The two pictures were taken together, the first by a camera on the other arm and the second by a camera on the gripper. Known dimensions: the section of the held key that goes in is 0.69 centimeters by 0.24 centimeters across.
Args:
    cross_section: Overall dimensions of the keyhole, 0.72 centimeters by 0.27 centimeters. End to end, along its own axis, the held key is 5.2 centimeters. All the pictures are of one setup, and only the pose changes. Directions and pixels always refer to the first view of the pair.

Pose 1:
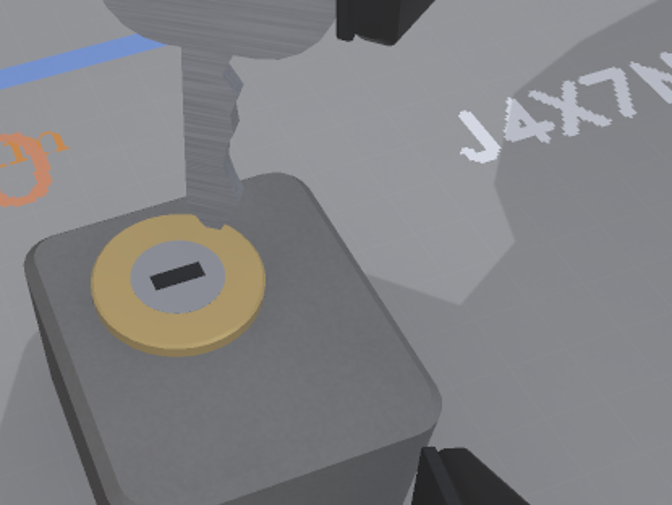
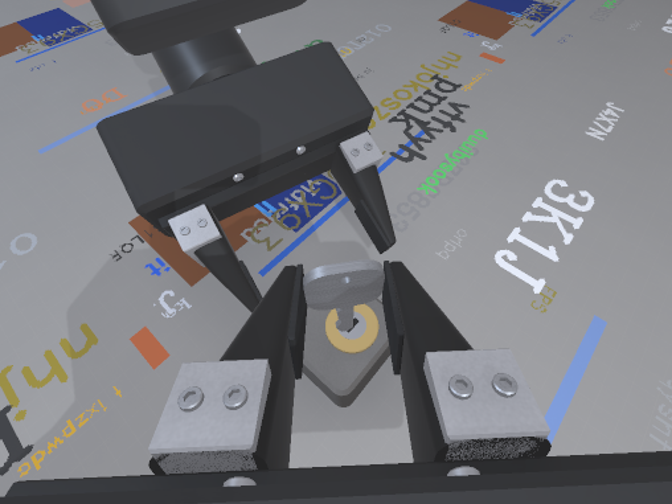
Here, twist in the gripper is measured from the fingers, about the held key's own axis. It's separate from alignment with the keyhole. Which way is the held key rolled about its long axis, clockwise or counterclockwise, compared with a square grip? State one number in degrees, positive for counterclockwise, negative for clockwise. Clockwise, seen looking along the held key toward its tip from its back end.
8
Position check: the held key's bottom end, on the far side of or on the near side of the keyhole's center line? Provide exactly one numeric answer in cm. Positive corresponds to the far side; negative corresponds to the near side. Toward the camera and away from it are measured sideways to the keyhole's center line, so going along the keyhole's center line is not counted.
0.2
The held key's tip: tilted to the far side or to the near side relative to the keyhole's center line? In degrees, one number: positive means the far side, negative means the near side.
-1
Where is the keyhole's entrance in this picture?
(177, 276)

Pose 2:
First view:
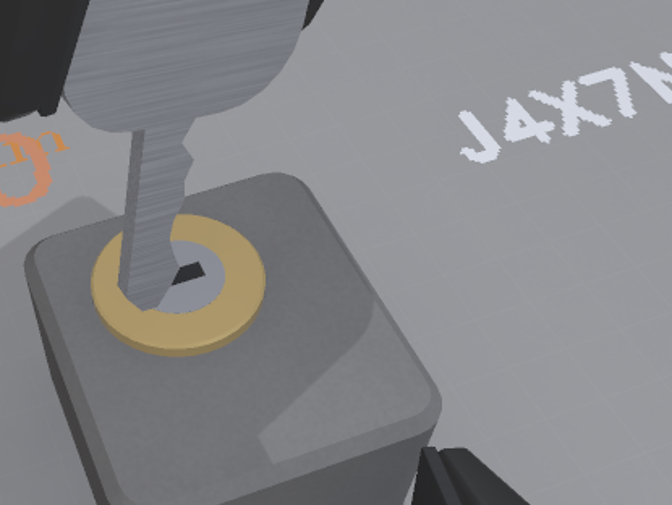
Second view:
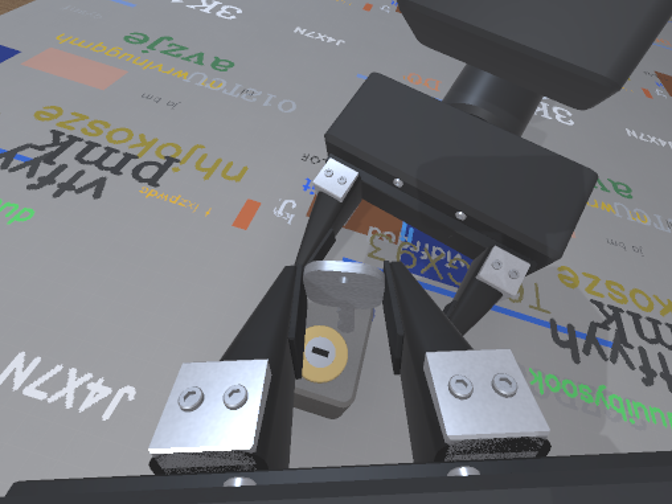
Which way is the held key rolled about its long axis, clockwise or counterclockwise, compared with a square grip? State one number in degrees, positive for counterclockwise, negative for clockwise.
-8
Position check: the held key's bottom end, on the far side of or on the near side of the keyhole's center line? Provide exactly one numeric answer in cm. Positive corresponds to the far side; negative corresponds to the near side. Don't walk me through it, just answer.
-1.1
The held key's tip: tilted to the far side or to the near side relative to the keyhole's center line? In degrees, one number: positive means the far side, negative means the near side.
-7
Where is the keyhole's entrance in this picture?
(177, 276)

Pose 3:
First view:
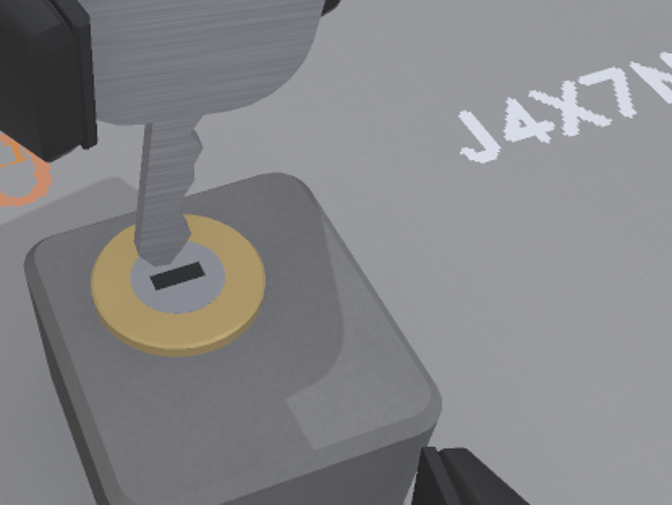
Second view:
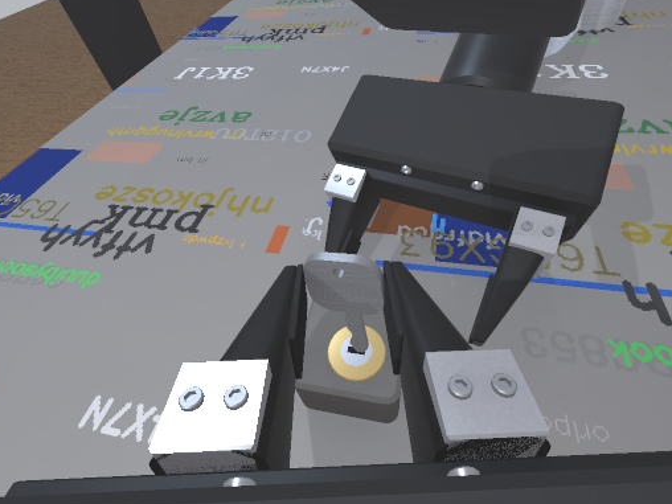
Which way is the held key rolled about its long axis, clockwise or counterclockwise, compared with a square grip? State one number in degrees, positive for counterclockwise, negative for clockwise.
-17
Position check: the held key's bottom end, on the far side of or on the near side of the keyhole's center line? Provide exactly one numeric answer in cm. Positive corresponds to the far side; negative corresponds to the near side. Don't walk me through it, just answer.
0.0
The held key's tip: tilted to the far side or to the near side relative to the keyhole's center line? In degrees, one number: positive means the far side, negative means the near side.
4
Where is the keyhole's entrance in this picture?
(177, 276)

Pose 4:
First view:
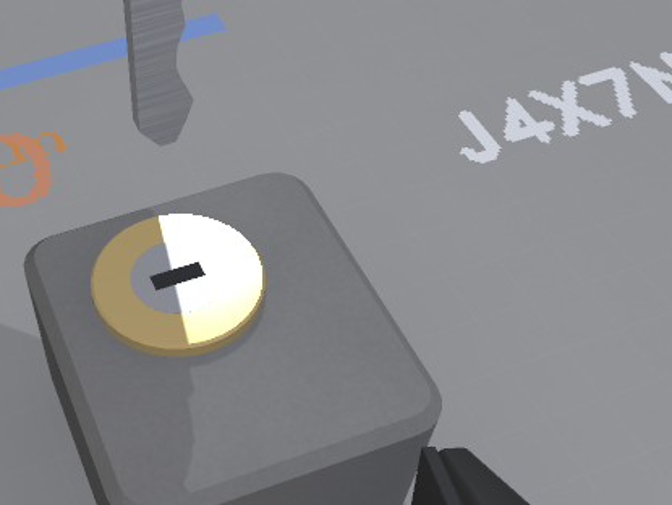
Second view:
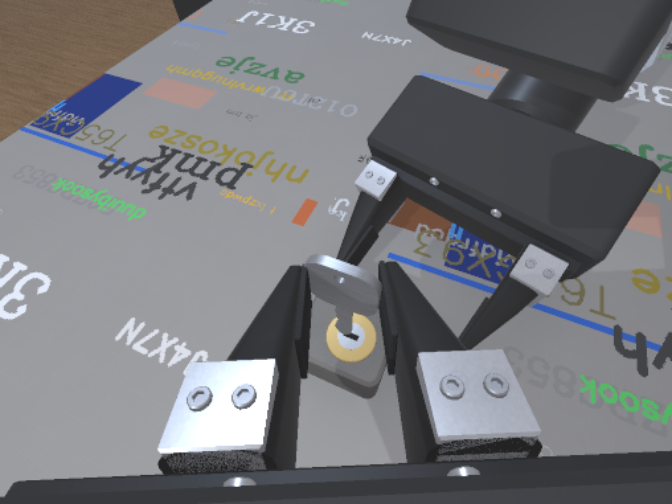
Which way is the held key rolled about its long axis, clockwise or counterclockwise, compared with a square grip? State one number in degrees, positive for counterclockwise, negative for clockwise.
-25
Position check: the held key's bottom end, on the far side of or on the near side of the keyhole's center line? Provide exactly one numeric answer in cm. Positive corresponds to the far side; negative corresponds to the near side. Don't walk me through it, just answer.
0.6
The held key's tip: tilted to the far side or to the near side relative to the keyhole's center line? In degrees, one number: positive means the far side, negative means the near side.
1
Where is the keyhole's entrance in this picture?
(177, 276)

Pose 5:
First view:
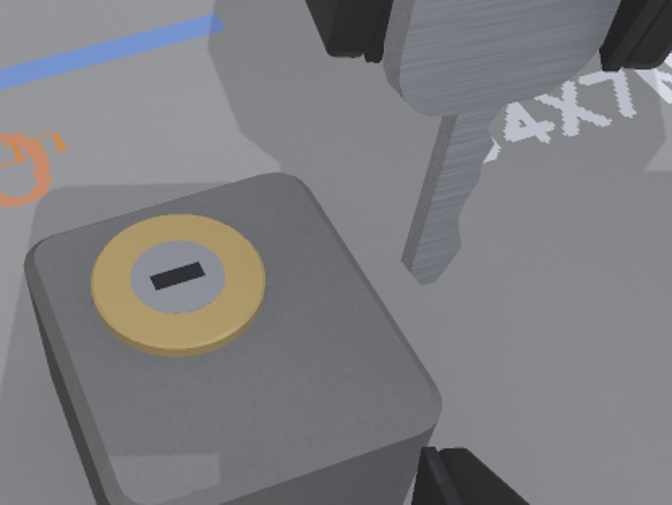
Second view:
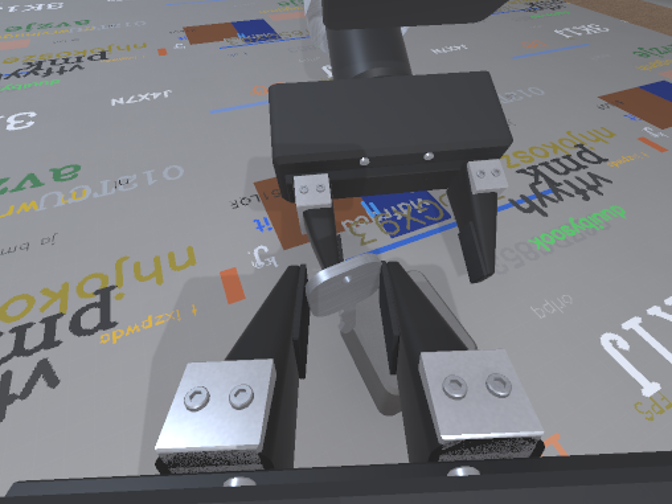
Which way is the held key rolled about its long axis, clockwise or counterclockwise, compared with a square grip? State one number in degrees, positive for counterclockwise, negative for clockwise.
23
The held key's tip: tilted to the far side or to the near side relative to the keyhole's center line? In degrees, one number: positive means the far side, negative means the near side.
-8
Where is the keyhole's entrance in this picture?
(177, 276)

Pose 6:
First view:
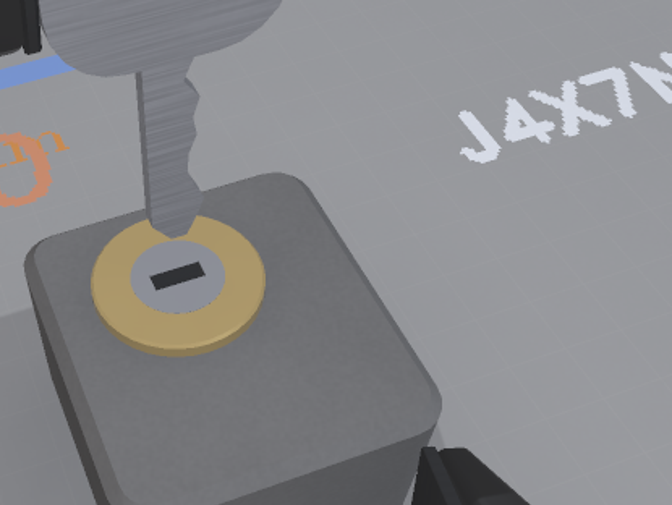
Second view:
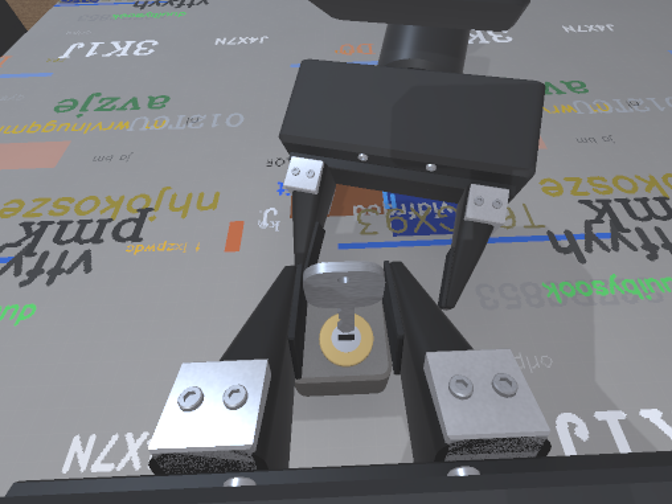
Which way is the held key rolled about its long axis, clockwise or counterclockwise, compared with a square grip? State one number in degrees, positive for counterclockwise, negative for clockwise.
0
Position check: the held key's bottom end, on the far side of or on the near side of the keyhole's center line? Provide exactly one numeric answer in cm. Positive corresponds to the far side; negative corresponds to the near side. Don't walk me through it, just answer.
0.0
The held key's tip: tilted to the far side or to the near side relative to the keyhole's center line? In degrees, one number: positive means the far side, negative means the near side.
0
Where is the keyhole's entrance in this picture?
(177, 276)
